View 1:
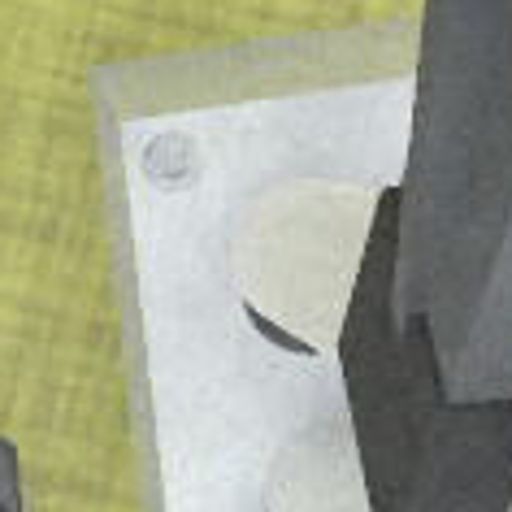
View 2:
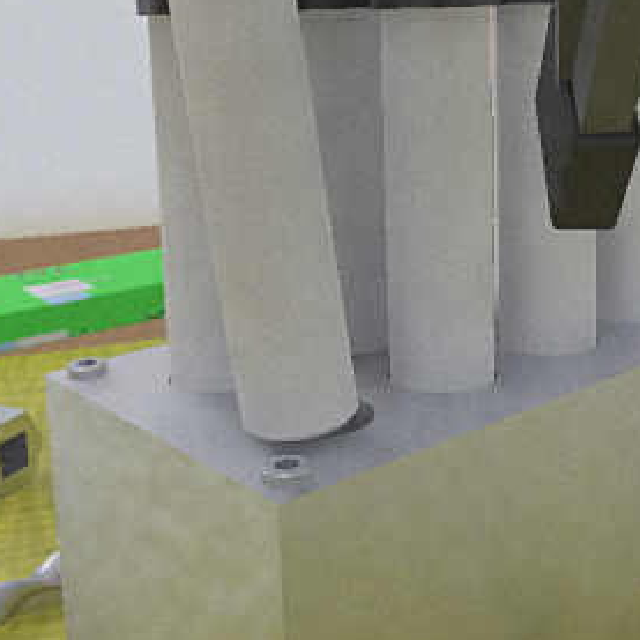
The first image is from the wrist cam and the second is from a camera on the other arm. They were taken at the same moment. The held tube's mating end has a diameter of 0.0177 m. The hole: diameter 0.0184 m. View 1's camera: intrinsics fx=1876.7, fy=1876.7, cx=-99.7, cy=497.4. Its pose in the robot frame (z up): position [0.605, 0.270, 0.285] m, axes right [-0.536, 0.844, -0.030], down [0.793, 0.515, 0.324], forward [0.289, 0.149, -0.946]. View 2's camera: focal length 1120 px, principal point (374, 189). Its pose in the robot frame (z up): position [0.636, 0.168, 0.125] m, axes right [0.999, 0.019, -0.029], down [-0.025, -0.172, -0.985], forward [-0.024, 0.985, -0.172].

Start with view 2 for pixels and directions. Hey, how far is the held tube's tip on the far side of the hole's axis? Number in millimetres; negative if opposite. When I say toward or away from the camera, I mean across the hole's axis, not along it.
-4

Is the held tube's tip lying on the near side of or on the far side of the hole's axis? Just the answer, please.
near side

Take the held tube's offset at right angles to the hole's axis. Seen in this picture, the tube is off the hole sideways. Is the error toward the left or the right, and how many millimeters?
Toward the left, 2 mm

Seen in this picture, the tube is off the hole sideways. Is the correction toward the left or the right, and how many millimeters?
Toward the right, 2 mm
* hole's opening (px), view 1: (317, 281)
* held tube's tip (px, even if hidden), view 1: (301, 251)
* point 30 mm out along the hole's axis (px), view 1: (368, 341)
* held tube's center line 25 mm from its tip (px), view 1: (353, 273)
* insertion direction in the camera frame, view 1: [0.03, -0.32, 0.95]
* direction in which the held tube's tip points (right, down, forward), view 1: [-0.01, -0.22, 0.98]
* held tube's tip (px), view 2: (301, 418)
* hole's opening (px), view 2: (316, 415)
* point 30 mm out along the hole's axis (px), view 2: (309, 225)
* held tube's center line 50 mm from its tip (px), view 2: (247, 92)
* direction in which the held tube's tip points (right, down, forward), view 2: [0.14, 0.97, 0.19]
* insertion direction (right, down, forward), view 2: [0.03, 0.98, 0.17]
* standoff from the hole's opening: 1 mm
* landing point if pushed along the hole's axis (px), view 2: (301, 425)
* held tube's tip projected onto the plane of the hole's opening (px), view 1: (299, 249)

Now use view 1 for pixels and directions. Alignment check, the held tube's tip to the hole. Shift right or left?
right

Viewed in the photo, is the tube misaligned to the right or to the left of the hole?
Left
